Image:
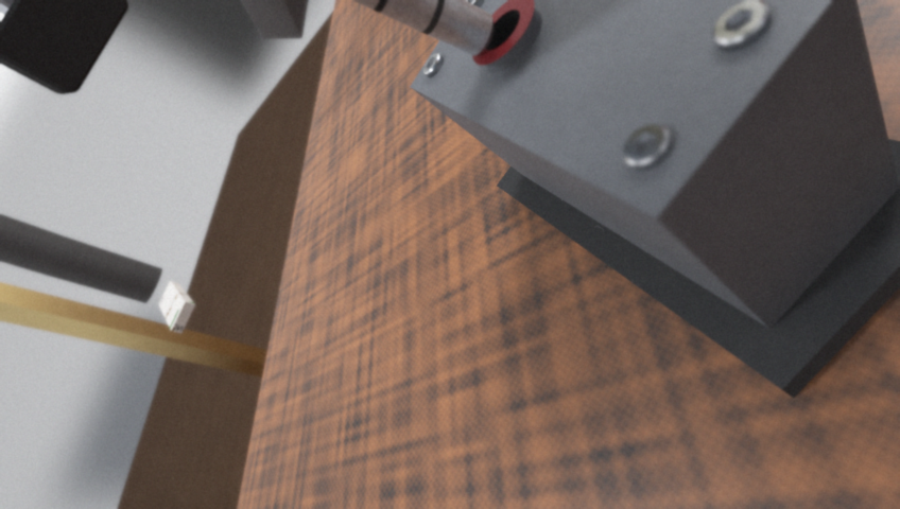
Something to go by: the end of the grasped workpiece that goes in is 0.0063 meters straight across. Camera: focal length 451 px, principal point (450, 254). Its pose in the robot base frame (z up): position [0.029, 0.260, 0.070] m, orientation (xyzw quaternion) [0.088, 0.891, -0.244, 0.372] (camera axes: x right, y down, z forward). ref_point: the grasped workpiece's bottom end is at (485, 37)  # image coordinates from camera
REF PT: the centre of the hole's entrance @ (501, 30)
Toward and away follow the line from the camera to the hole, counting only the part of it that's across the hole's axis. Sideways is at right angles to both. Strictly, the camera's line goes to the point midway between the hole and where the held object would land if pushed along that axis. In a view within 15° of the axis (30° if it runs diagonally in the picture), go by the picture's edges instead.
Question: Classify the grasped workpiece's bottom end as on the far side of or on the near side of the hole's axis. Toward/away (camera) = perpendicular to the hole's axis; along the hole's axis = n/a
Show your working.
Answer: Tip at (485, 37), hole at (501, 30)
Gap along the axis ≈ 0.8 mm
Pushed straight in, it lands at (488, 40)
Its miss has a component of 3.1 px to the far side
Scale that way ≈ 2.97 px/mm
Offset = 3.1 / 2.97 = 1.0 mm
=> far side
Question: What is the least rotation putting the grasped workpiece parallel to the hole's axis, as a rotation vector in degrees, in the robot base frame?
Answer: [6, -15, 0]
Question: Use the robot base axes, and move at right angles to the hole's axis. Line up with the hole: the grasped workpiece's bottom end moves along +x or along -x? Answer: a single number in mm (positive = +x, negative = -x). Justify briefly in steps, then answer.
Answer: Move right ≈ 2.3 mm, along [-0.92, -0.38, 0.00]
Move to the far side ≈ -1.1 mm, along [0.38, -0.92, 0.00]
x: 2.3 × -0.92 + -1.1 × 0.38 = -2.5 mm
=> -2.5
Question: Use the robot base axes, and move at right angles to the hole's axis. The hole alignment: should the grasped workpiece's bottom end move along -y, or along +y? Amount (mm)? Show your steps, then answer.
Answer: Move right ≈ 2.3 mm, along [-0.92, -0.38, 0.00]
Move to the far side ≈ -1.1 mm, along [0.38, -0.92, 0.00]
y: 2.3 × -0.38 + -1.1 × -0.92 = 0.1 mm
=> +y, 0.1 mm
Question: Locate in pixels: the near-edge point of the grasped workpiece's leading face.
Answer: (490, 42)
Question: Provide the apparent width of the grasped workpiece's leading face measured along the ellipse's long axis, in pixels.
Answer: 31 px
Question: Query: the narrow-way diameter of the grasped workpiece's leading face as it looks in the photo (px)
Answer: 12 px
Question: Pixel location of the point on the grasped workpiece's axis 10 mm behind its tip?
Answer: (428, 9)
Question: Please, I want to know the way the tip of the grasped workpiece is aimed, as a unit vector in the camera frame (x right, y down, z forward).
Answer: [0.86, 0.18, 0.47]
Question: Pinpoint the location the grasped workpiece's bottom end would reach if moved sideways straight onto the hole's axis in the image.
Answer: (498, 26)
